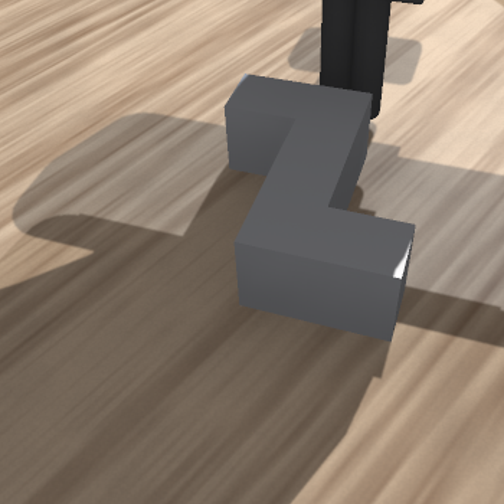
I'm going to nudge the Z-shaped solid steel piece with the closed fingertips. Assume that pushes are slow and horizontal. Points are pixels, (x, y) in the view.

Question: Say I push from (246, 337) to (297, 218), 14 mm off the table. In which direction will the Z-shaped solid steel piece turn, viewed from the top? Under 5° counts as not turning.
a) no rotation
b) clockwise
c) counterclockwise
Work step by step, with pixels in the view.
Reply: In the view, it goes mostly up.
The center of mass is at (310, 192).
The push's line passes through the center of mass.
Pushing up, through the center of mass, slides it with almost no turn.
Answer: a
